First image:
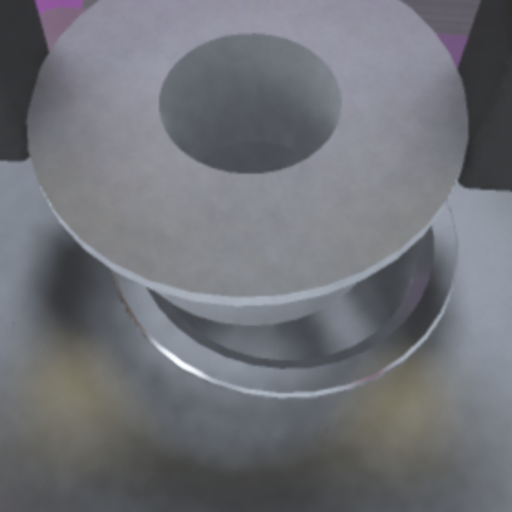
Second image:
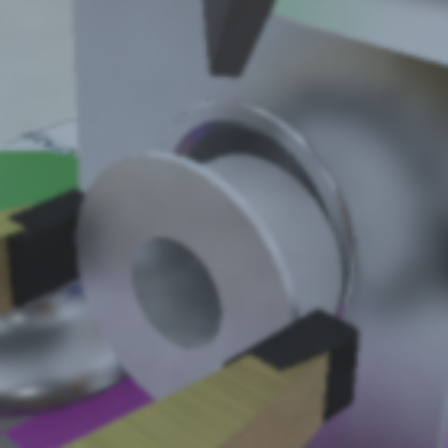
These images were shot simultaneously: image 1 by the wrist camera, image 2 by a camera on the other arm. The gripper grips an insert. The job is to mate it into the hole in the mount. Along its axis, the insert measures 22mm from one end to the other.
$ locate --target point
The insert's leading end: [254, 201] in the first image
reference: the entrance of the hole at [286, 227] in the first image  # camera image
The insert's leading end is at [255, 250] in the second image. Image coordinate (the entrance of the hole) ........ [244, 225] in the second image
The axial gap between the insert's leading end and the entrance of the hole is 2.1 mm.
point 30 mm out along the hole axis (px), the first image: [302, 81]
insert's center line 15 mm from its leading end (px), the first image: [252, 137]
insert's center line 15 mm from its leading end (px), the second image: [202, 278]
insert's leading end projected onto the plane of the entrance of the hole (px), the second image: [263, 247]
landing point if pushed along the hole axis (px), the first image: [254, 209]
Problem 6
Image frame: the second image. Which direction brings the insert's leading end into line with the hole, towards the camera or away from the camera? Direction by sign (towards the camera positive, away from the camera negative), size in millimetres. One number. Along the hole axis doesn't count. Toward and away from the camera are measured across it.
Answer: -1.7
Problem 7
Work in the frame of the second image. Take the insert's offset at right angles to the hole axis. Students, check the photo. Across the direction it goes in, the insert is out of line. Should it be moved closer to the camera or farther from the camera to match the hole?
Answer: Farther
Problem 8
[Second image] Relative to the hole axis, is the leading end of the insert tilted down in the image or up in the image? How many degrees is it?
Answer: 0°
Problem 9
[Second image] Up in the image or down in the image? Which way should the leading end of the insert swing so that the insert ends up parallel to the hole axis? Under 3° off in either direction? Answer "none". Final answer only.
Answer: none
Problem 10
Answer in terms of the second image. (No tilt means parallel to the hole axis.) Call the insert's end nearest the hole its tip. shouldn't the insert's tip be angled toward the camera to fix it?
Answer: yes
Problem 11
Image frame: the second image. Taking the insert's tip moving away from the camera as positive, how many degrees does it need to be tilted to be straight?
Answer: -3°
